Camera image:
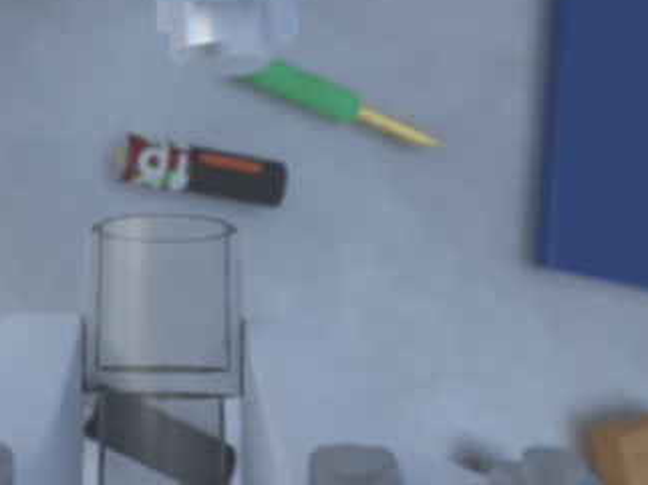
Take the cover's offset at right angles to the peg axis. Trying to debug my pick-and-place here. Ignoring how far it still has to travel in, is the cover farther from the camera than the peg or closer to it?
Closer
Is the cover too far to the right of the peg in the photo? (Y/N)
N
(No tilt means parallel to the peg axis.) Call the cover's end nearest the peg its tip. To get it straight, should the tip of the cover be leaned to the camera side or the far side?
Lean it 5.2° to the camera side.
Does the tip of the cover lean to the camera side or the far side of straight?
It leans to the far side, by 5.2°.
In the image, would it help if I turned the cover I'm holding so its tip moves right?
No
